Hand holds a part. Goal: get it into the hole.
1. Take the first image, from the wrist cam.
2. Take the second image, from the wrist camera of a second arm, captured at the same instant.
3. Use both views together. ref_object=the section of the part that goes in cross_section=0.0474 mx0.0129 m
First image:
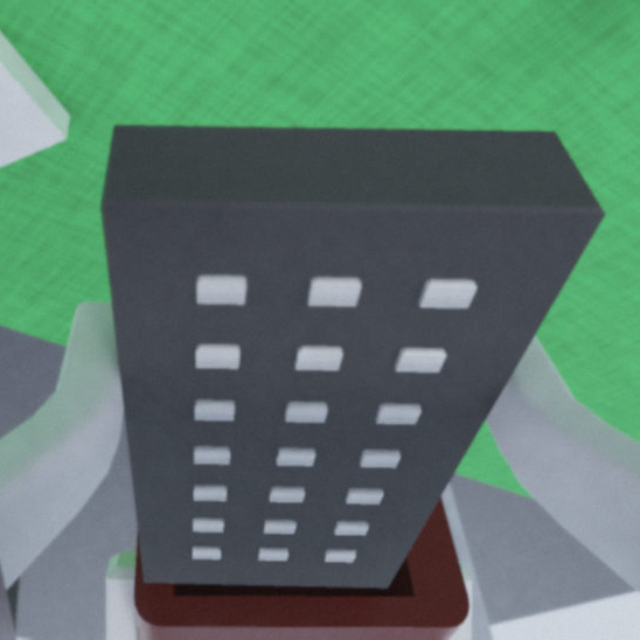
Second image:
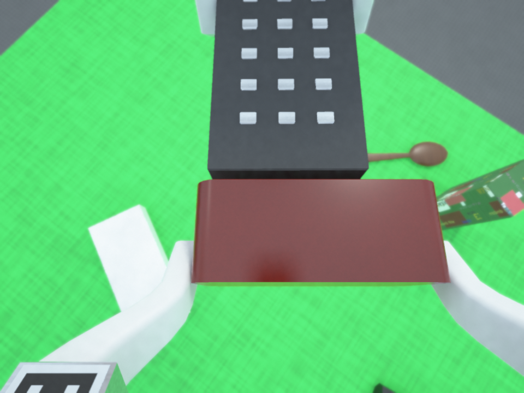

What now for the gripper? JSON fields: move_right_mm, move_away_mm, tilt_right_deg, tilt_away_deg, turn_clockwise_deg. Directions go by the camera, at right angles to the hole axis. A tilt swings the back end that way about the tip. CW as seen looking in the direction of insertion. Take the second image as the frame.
{"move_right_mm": 6.0, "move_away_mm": 0.9, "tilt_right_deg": 0, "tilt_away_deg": 1, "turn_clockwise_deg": -1}

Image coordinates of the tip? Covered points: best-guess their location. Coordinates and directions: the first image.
x=263, y=551

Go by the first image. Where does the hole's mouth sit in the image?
x=290, y=560

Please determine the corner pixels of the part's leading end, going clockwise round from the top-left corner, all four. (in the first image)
x=150, y=519, x=373, y=524, x=384, y=586, x=146, y=580

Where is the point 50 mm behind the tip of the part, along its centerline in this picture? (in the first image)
x=289, y=424

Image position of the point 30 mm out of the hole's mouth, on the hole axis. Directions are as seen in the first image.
x=307, y=494

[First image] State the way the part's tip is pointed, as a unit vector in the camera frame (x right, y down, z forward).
[0.00, 0.72, 0.69]

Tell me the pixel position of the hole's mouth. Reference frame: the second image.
x=306, y=193

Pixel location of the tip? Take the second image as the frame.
x=286, y=177

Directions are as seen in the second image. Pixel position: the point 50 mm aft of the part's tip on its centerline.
x=283, y=45

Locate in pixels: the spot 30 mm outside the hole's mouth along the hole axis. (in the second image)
x=302, y=108

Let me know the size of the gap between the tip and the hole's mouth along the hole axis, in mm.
5.1 mm

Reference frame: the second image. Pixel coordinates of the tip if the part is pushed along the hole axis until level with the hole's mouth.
x=286, y=192

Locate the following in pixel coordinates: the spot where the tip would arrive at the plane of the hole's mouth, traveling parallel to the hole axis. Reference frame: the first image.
x=261, y=561
